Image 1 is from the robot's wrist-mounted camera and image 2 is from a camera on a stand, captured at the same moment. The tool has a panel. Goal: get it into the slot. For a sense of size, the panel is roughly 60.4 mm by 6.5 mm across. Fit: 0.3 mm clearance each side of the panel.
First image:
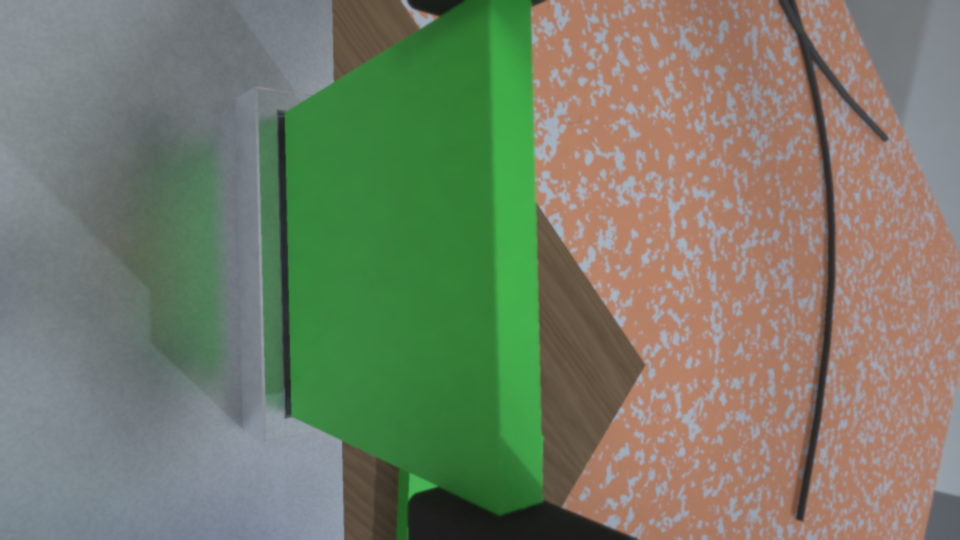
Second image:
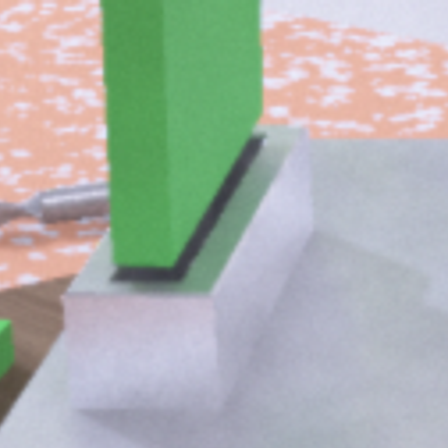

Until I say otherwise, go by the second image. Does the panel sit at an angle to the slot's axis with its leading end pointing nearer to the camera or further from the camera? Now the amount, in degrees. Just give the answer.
Further, 1 degree
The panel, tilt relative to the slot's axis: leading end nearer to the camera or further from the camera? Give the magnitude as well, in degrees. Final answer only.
Further, 1 degree
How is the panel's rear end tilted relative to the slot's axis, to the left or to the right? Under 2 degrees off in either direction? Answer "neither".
neither
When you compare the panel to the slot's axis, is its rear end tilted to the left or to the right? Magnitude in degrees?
Right, 2 degrees
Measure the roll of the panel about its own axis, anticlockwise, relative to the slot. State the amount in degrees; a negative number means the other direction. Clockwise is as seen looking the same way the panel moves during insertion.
-1
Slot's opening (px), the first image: [299, 264]
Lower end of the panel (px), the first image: [303, 264]
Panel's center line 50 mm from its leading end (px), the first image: [436, 256]
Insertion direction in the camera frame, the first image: [-0.62, 0.00, 0.79]
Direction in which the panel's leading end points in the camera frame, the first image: [-0.59, 0.02, 0.81]
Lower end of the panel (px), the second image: [192, 185]
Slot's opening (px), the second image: [193, 203]
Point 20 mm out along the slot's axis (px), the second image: [182, 26]
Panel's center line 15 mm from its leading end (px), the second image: [188, 53]
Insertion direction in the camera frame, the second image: [0.01, 0.88, 0.47]
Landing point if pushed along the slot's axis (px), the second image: [193, 203]
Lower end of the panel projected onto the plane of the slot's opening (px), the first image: [299, 264]
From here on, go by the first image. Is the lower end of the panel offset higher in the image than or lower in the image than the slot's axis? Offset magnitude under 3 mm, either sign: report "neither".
neither
